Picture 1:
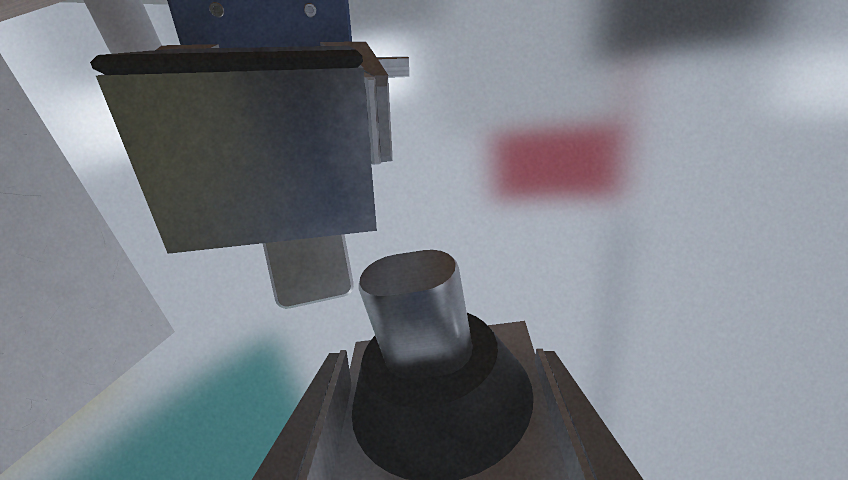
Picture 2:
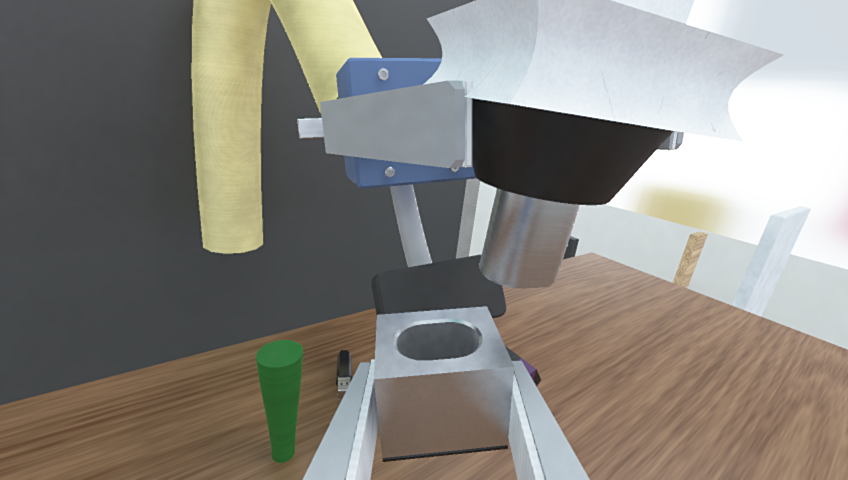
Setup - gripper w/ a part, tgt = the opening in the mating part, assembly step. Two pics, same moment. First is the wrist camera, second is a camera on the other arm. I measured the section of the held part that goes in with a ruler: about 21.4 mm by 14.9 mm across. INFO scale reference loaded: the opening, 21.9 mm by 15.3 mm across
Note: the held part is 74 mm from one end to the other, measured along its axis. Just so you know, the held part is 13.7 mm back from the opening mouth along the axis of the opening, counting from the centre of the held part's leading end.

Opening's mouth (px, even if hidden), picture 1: [285, 209]
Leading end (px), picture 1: [407, 271]
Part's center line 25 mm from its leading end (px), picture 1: [428, 353]
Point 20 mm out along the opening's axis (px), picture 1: [303, 293]
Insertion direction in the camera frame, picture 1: [-0.01, -0.87, -0.48]
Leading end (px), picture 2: [516, 274]
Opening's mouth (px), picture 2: [438, 337]
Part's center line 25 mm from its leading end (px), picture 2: [541, 183]
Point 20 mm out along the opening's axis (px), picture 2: [436, 269]
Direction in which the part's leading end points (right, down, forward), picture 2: [-0.15, 0.92, 0.37]
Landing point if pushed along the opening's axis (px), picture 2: [513, 317]
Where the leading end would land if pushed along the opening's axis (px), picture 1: [404, 211]

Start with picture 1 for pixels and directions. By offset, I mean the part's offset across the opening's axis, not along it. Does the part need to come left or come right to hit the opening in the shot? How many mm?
Left, 22 mm

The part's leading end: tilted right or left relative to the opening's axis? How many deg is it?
10° left

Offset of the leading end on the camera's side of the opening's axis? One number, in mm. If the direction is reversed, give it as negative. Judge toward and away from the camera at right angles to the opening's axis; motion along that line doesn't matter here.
7

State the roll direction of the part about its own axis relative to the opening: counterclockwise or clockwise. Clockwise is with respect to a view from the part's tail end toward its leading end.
Counterclockwise

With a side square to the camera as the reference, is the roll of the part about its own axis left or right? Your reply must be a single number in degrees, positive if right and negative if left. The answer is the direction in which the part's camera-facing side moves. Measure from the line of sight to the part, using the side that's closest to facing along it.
-12

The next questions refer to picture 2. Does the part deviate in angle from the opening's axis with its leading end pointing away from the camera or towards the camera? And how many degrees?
2° towards
